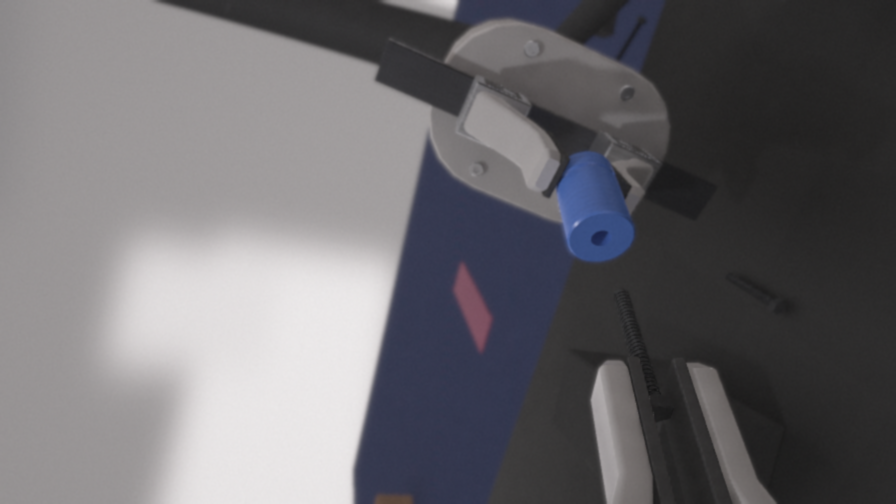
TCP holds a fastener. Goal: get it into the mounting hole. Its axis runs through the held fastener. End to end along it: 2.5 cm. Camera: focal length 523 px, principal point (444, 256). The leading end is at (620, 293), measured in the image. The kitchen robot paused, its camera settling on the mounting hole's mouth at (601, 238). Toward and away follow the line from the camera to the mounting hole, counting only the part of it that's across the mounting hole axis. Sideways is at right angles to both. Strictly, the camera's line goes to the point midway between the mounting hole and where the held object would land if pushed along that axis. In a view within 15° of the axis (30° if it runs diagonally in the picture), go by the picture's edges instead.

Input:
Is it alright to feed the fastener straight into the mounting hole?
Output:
Not yet. Shift the fastener 0.6 mm left. Then guide it straight in.
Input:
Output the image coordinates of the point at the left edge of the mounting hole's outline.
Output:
(591, 241)
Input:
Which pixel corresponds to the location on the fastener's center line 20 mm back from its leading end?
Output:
(648, 388)
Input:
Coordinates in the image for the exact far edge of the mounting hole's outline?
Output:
(603, 245)
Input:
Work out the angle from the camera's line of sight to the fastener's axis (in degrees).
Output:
48.1 deg
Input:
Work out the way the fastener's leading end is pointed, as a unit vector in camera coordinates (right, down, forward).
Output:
[0.04, -0.67, 0.74]
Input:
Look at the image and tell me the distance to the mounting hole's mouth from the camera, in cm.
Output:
11.1 cm
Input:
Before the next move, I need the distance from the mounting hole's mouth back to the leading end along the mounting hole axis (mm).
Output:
15.8 mm
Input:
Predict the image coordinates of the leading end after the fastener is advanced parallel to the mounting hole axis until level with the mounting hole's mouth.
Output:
(603, 237)
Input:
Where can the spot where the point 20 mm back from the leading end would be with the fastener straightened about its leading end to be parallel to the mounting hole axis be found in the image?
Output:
(648, 387)
